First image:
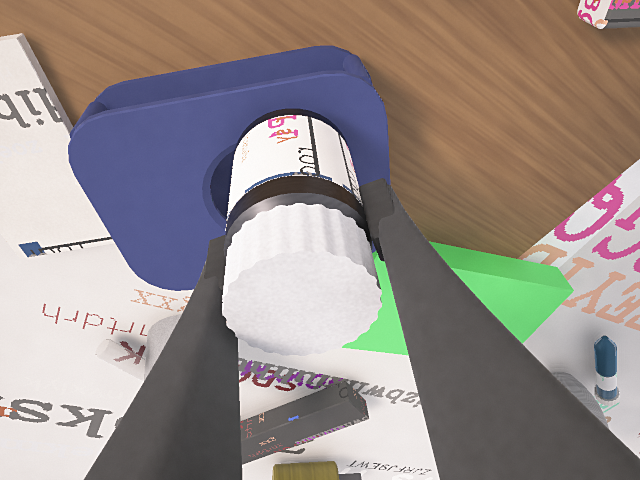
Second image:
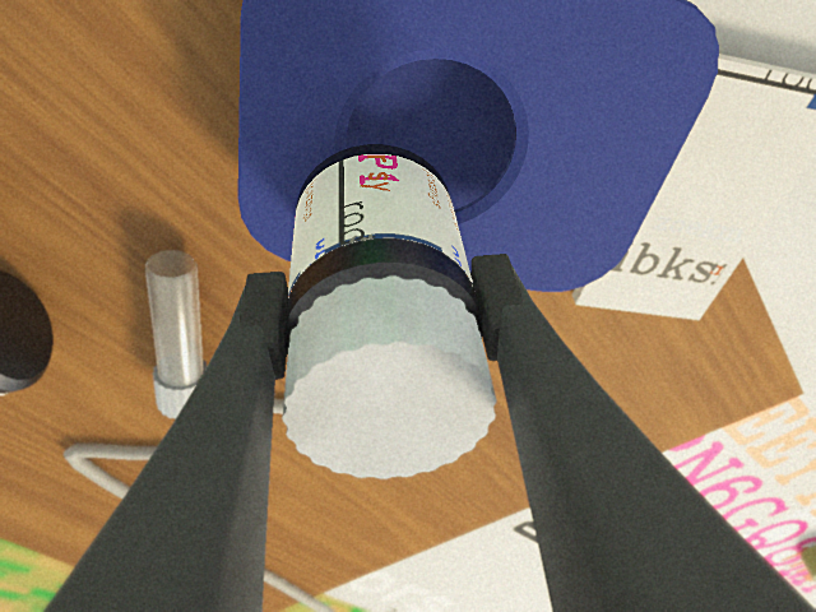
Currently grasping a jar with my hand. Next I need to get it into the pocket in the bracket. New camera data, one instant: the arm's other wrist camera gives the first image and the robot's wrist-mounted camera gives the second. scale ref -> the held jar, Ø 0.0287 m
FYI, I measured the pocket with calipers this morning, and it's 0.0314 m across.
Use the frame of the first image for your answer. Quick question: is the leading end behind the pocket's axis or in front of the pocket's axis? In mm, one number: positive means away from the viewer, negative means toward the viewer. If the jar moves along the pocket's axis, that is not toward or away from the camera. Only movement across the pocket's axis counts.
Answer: -13.3

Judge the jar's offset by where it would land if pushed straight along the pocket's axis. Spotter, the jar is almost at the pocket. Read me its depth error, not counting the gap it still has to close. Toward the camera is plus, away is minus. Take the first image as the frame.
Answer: +13.3 mm

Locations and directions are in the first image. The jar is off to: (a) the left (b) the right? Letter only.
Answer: b

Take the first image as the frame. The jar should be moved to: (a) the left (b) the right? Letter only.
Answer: a

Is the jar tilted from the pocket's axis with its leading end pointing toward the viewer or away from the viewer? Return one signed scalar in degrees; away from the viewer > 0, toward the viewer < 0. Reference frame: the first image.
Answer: 0
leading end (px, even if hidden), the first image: (292, 158)
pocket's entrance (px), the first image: (267, 194)
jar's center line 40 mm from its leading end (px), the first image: (300, 270)
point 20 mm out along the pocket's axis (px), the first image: (269, 242)
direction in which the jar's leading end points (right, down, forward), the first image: [-0.08, -0.66, 0.75]
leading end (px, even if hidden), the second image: (374, 209)
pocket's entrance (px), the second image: (432, 148)
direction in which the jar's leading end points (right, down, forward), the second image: [-0.08, -0.66, 0.75]
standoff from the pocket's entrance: 3.7 mm
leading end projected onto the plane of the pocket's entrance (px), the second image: (373, 199)
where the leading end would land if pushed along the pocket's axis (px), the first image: (291, 150)

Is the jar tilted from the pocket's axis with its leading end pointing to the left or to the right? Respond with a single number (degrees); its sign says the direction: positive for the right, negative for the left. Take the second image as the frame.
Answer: -1

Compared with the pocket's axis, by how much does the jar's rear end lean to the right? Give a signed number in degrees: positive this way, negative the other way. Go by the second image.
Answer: 1
